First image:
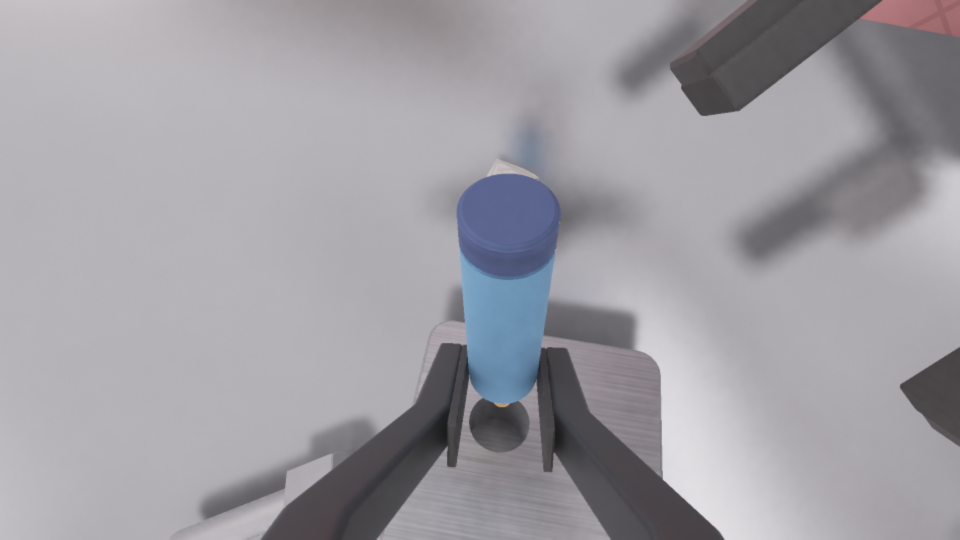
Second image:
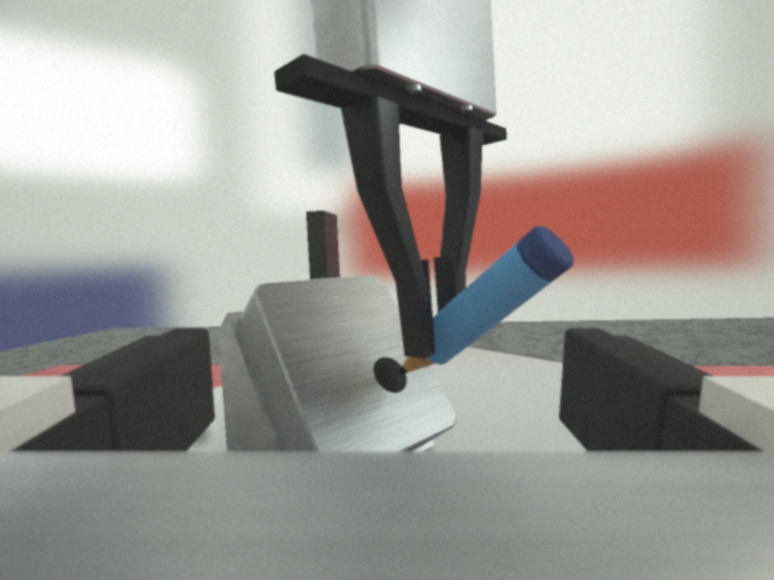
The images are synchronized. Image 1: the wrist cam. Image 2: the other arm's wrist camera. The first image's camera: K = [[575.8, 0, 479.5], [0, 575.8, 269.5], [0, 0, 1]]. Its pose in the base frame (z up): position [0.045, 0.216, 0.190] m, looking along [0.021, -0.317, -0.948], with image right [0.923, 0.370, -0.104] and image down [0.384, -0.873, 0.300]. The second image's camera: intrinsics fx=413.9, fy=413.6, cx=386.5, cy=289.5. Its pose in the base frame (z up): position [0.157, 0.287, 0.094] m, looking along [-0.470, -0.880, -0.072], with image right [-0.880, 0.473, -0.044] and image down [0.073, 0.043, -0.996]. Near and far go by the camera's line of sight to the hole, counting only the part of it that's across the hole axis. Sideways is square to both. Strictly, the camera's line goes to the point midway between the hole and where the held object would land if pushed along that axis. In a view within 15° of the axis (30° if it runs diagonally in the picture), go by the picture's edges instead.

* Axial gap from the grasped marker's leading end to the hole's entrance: 6.2 mm
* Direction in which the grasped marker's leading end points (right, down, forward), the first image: [0.02, 0.57, 0.82]
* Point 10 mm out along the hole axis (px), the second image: (402, 364)
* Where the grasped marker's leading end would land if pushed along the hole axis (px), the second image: (393, 379)
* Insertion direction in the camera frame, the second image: [-0.51, 0.58, 0.63]

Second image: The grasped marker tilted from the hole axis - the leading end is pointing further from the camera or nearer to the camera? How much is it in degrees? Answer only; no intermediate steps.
3° nearer

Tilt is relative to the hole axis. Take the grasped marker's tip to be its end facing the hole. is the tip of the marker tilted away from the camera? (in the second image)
no
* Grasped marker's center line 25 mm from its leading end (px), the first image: (503, 368)
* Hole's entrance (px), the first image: (499, 422)
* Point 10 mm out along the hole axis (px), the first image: (501, 409)
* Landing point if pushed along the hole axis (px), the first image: (500, 414)
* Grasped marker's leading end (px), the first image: (501, 406)
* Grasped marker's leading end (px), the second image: (400, 372)
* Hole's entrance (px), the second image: (390, 374)
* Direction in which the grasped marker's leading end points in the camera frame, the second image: [-0.55, 0.59, 0.59]
